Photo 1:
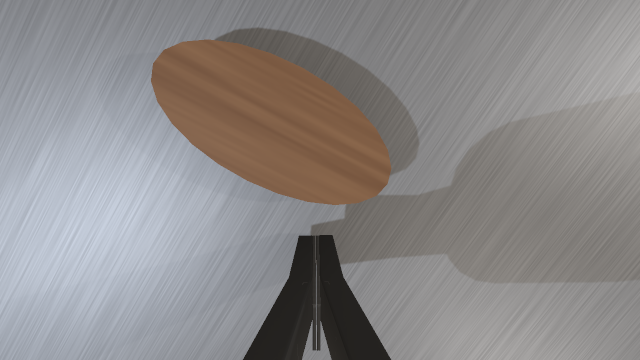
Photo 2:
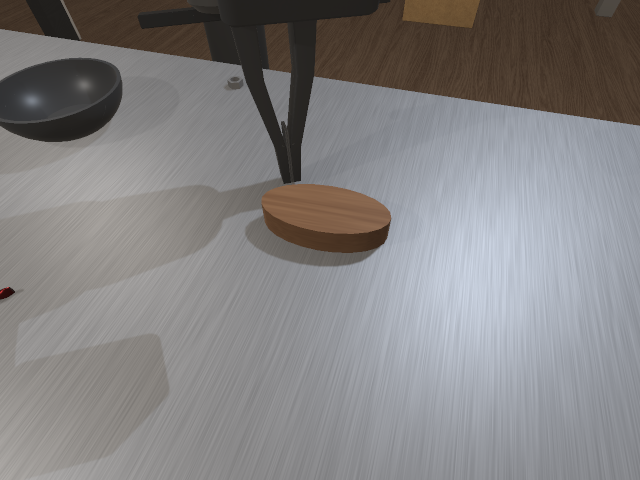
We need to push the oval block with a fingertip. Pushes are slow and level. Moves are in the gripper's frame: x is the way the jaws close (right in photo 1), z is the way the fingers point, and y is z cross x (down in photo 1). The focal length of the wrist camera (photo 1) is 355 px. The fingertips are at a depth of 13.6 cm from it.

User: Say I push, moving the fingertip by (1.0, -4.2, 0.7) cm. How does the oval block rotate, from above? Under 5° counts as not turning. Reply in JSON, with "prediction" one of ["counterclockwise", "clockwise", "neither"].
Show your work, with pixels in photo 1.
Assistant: The push goes from (315, 254) to (343, 141).
In photo 1, it goes mostly up.
The center of mass is at (277, 124).
The push's line passes right of the center of mass.
Pushing up, right of the center of mass, turns it counterclockwise.
Answer: {"prediction": "counterclockwise"}
